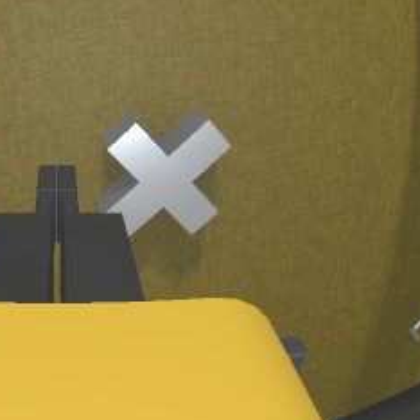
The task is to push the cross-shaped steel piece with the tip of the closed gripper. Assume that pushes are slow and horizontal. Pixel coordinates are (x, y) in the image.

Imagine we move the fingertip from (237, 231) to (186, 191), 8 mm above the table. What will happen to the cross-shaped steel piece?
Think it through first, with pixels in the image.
In the image, it goes mostly left.
The center of mass is at (160, 173). Projected to the push's height, it's at (158, 169).
The push's line passes through the center of mass.
Pushing left, through the center of mass, slides it with almost no turn.
Answer: It slides along with almost no turn.
